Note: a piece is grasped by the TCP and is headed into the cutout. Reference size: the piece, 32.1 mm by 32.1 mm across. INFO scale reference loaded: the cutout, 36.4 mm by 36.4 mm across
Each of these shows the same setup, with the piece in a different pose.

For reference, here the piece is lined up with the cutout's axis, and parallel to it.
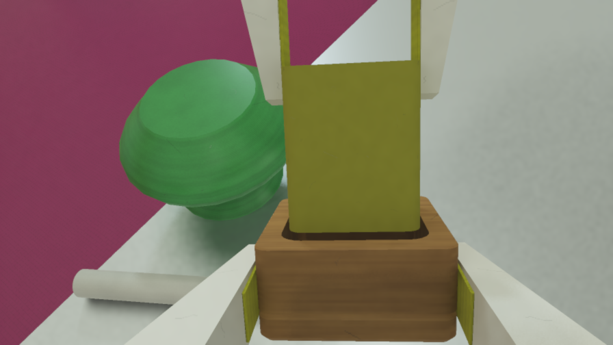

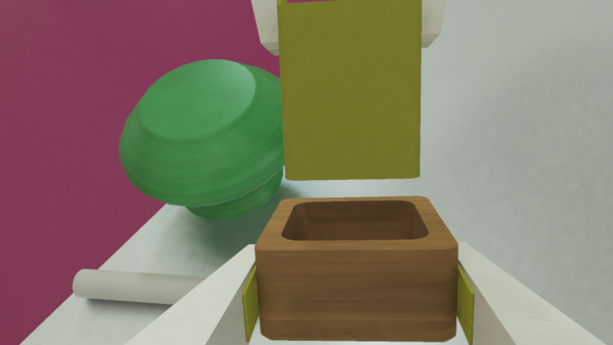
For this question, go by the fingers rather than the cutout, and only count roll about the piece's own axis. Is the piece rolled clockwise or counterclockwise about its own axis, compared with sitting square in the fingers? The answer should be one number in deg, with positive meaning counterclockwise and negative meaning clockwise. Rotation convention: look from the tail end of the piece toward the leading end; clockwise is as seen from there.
1
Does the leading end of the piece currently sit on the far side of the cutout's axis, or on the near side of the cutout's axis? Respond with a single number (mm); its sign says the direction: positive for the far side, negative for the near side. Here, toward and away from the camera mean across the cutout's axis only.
-1.3
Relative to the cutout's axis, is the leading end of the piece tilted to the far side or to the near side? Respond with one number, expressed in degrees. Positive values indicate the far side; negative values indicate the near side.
0
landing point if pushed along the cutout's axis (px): (352, 219)
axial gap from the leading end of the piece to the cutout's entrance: 14.4 mm

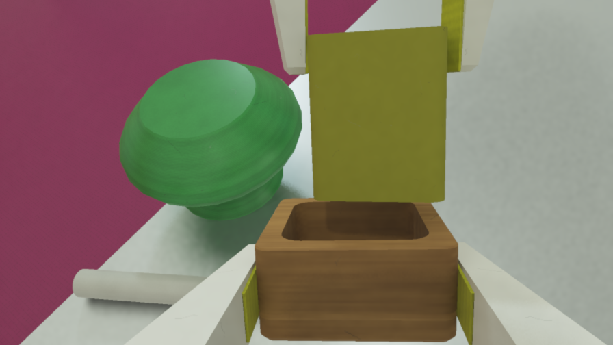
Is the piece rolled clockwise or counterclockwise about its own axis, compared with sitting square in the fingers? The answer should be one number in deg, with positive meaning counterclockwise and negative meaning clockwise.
-19
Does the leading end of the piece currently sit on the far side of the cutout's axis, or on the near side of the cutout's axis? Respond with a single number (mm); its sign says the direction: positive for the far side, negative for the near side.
2.0
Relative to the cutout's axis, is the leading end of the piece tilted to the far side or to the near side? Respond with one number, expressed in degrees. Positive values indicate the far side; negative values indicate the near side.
0
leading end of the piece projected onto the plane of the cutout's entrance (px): (380, 215)
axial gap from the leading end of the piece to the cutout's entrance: 8.2 mm

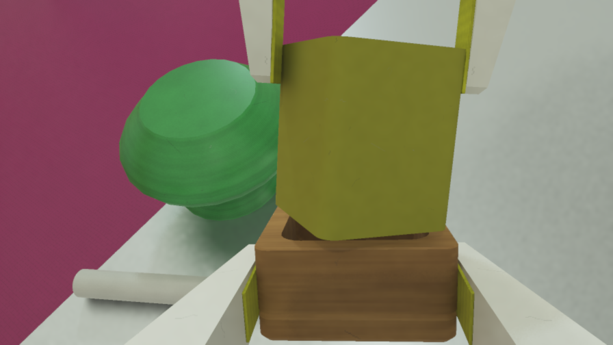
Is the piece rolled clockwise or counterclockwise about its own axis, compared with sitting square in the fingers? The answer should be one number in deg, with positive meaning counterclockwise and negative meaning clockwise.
28
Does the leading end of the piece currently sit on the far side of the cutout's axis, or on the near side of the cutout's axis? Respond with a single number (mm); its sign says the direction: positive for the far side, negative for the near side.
-13.5
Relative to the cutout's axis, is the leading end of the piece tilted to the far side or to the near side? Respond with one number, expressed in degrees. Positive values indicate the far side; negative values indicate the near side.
-1
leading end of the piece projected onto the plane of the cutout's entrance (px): (355, 233)
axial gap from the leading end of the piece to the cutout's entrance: 4.8 mm
